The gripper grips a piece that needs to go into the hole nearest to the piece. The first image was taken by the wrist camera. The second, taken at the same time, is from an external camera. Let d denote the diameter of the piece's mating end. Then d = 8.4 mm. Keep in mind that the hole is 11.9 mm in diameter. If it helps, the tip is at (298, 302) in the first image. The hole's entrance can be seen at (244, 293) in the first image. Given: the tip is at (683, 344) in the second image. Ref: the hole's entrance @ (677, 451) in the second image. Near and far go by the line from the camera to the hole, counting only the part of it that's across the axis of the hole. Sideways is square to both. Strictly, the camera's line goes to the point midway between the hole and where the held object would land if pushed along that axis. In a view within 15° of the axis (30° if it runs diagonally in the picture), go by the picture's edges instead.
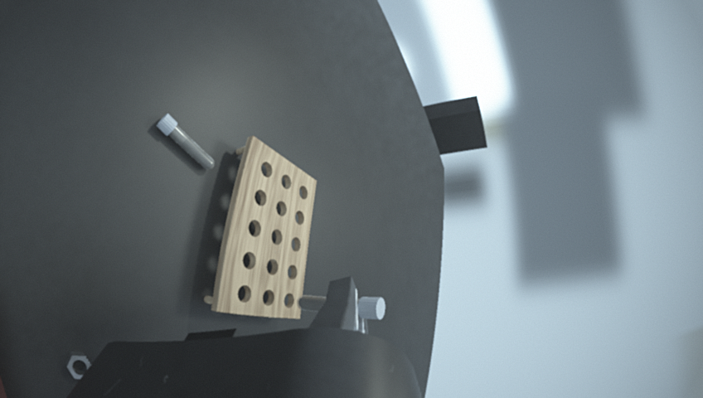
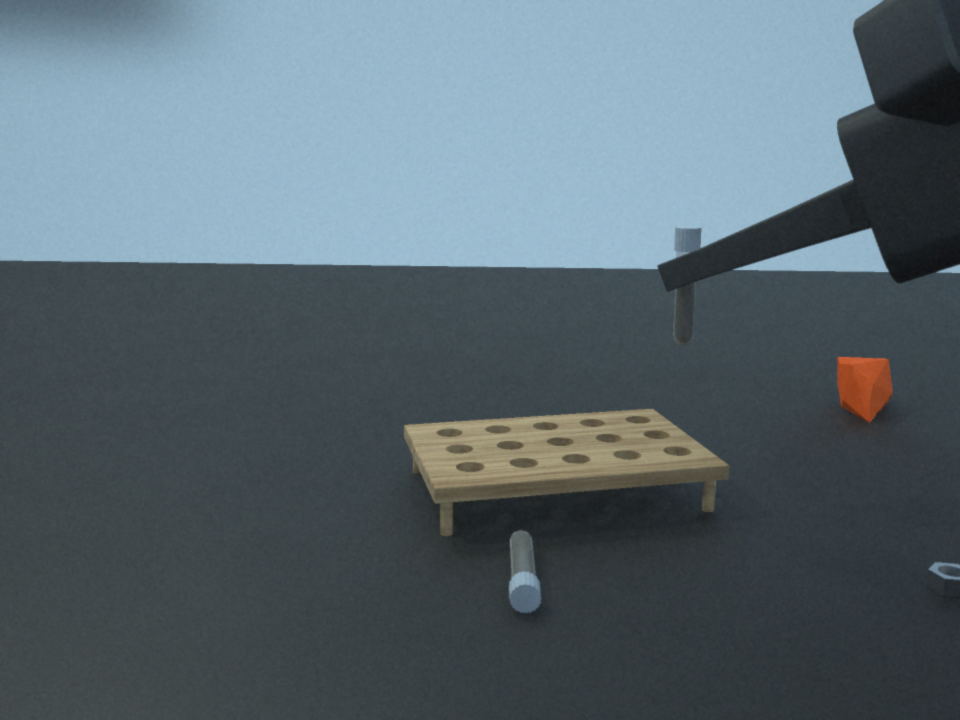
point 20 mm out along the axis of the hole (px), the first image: (265, 297)
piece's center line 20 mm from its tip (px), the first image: (328, 305)
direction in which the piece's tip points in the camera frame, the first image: [-0.87, 0.12, 0.47]
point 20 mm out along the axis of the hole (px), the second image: (679, 406)
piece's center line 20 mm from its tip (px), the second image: (685, 297)
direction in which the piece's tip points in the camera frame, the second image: [0.01, 0.97, 0.25]
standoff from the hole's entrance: 46 mm
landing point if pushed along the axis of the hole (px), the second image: (677, 451)
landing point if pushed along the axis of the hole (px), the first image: (244, 293)
